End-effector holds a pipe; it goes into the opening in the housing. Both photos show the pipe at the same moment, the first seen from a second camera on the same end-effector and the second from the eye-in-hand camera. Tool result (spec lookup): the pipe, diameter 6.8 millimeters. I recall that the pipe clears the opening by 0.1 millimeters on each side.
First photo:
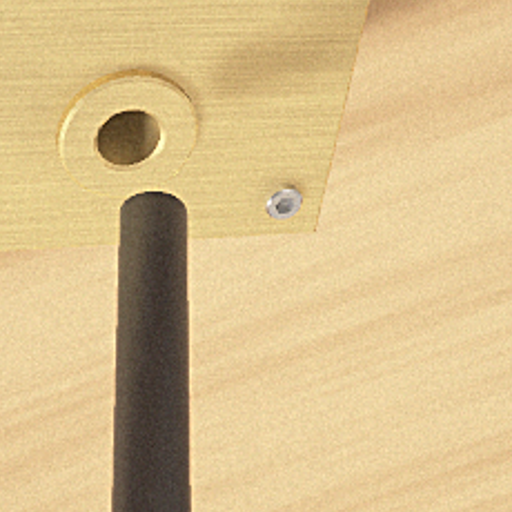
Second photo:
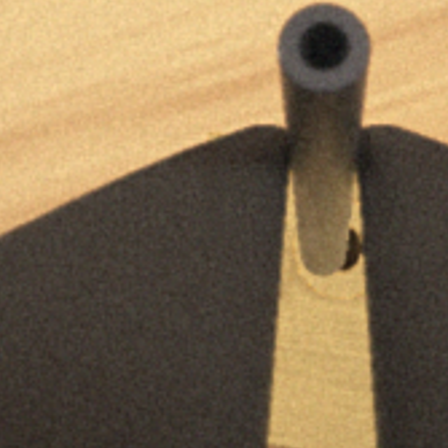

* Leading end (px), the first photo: [153, 213]
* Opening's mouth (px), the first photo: [129, 140]
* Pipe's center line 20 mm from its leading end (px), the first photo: [152, 379]
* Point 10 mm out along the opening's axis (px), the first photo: [152, 194]
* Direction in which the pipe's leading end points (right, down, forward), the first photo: [0.01, -0.80, 0.60]
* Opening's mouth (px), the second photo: [339, 248]
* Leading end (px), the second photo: [323, 252]
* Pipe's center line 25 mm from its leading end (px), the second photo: [323, 219]
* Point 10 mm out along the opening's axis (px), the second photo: [323, 251]
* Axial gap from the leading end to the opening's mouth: 13 mm
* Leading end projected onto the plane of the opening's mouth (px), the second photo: [343, 247]
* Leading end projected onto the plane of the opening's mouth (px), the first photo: [124, 142]
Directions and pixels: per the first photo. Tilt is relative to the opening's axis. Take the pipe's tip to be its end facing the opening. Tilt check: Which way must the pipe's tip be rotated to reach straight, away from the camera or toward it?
The tip must be rotated 7° away from the camera.
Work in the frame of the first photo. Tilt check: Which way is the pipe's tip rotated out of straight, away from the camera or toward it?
The tip is rotated 7° toward the camera.
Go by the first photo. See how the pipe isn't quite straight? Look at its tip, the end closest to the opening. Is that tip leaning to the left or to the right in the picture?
Right
